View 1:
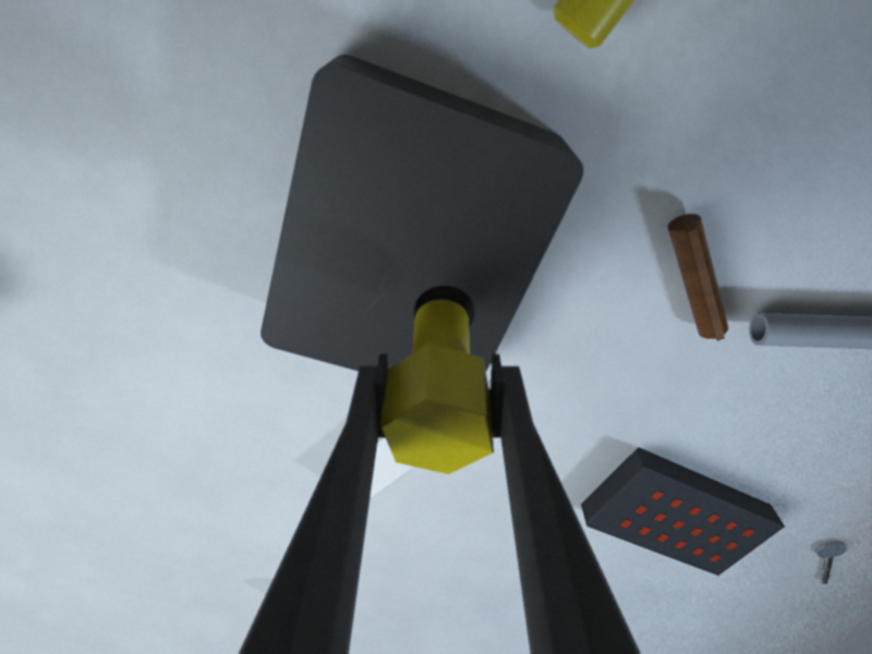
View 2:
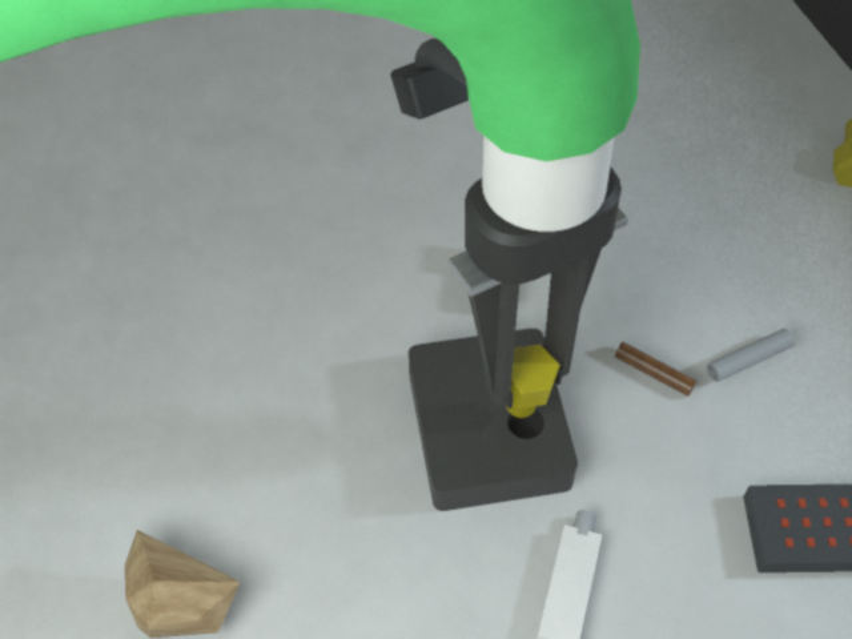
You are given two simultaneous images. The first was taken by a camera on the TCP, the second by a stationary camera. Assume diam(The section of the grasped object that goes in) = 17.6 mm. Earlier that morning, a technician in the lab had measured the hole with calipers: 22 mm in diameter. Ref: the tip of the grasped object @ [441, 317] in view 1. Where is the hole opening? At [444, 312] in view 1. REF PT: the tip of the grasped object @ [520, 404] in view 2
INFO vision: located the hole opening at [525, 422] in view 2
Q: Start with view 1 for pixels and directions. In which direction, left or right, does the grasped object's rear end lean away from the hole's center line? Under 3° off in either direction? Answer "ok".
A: ok
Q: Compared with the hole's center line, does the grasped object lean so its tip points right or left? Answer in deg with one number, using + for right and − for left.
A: 1.3
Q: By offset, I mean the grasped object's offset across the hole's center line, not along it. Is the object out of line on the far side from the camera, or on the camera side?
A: On the camera side, 5.8 mm.
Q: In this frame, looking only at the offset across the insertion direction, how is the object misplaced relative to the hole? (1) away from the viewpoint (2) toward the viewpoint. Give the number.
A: 2
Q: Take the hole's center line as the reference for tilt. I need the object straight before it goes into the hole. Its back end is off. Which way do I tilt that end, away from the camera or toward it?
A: Toward the camera.
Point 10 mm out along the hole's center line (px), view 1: [444, 327]
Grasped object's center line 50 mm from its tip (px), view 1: [438, 438]
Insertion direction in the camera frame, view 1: [0.00, -0.54, 0.84]
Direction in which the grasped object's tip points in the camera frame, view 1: [0.02, -0.65, 0.76]
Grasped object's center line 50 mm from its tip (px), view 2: [531, 368]
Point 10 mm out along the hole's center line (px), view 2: [526, 414]
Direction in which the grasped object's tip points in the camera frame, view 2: [-0.04, 0.45, 0.89]
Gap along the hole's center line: 12.9 mm
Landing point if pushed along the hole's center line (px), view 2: [519, 415]
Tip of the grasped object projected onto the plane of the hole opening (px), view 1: [441, 298]
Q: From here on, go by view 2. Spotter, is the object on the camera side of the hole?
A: No
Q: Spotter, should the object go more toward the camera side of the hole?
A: Yes
